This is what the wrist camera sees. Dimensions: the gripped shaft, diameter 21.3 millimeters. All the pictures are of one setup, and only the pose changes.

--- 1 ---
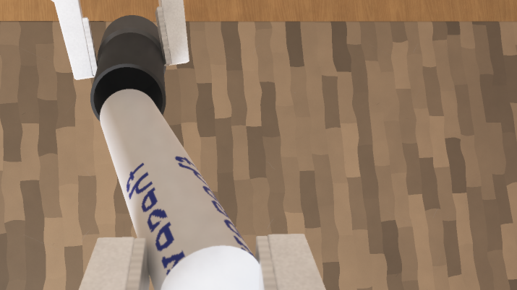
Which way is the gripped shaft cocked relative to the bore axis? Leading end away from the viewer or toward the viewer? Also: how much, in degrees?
4.5° away
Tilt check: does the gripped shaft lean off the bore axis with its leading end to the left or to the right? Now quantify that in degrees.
10.4° left
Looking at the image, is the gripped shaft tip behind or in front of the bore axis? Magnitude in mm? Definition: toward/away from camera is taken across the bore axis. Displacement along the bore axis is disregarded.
5.0 mm behind
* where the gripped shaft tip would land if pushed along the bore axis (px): (129, 113)
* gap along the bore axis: 3.8 mm

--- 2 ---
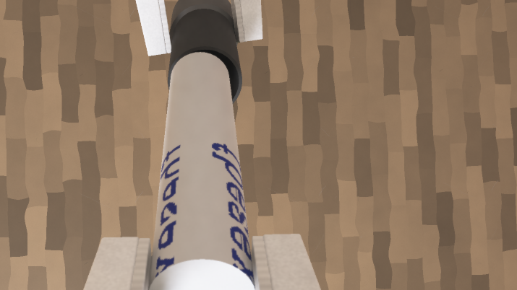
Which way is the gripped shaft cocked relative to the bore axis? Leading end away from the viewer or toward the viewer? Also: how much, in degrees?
0.0°
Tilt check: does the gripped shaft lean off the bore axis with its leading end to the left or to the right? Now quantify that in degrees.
0.0°
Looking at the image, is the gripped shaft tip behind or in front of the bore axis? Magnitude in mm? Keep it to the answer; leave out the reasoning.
2.9 mm in front
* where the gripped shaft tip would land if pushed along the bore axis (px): (199, 75)
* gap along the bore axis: 4.6 mm

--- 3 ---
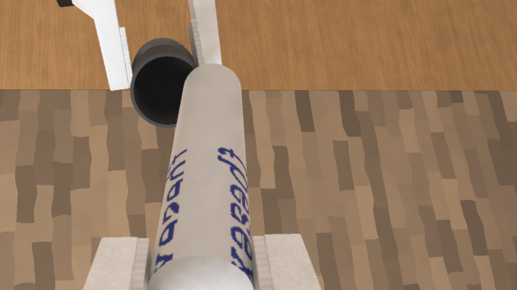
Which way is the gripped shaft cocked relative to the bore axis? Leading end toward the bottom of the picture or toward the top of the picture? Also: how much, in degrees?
13.7° up
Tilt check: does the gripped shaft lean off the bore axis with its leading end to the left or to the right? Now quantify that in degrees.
7.4° right
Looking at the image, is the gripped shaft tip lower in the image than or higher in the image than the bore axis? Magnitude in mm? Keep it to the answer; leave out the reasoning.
0.3 mm higher
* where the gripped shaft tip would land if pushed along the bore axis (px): (211, 89)
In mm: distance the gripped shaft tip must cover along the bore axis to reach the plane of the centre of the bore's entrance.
Unclear from nearly end-on: about 0 to 16 mm. A side view would settle it.

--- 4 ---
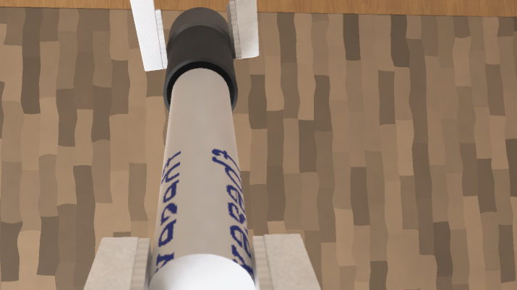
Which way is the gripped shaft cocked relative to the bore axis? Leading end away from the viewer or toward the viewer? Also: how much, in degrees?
0.0°
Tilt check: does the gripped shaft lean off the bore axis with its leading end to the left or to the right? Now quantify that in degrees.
0.0°
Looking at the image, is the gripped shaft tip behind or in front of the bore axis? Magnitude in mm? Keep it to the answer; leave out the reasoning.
0.0 mm
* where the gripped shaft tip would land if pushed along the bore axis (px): (200, 94)
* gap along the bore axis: 1.7 mm
